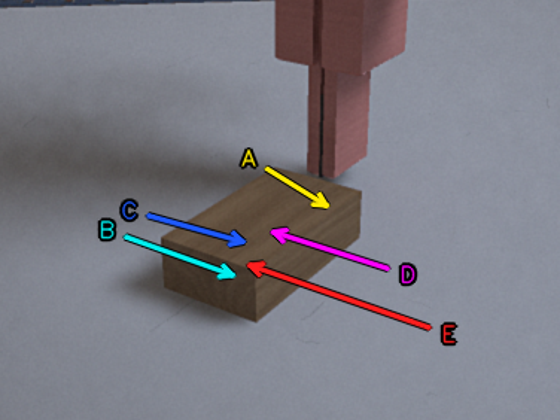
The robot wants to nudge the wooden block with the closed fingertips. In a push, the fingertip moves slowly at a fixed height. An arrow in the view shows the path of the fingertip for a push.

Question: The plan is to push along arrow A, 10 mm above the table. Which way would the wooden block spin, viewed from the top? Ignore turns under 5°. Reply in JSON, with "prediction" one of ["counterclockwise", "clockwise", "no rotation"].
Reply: {"prediction": "clockwise"}
